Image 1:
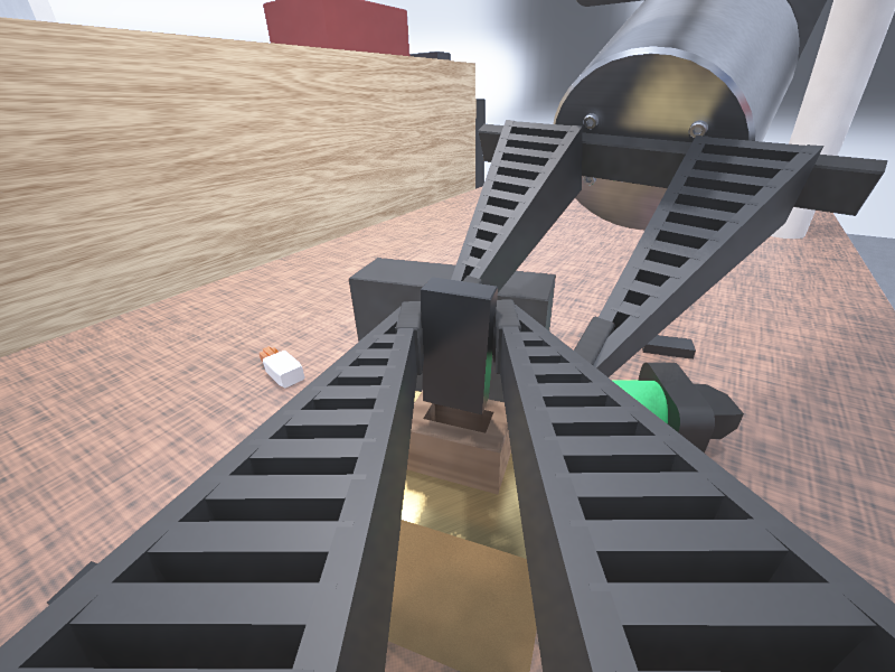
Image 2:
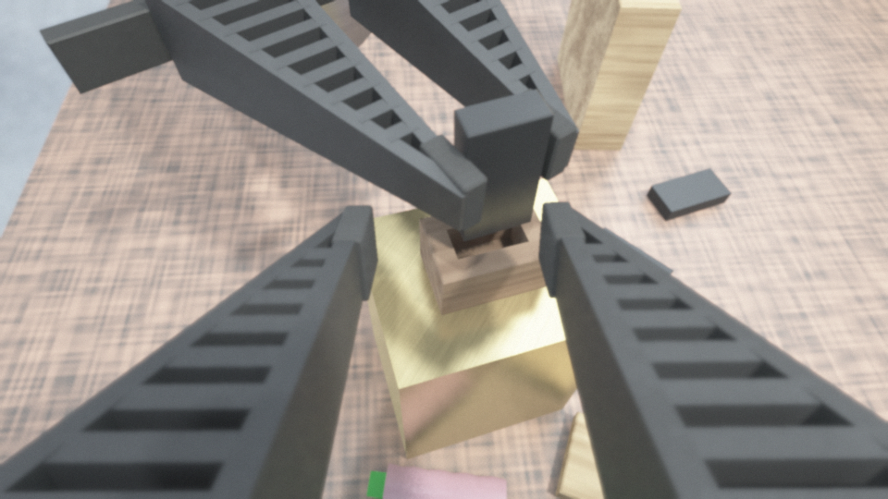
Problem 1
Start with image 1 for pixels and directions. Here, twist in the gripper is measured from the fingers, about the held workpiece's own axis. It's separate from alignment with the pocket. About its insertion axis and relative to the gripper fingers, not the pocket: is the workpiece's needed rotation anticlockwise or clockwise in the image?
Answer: anticlockwise
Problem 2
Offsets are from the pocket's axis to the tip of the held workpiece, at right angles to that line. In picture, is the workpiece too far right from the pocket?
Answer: No
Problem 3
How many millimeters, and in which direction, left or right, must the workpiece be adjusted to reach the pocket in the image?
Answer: 0.7 mm, right
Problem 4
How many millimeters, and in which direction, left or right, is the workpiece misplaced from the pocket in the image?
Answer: 0.7 mm, left
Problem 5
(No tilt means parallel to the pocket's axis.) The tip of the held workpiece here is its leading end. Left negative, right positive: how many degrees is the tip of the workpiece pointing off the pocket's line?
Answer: -2.3°
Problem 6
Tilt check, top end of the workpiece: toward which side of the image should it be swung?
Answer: Left
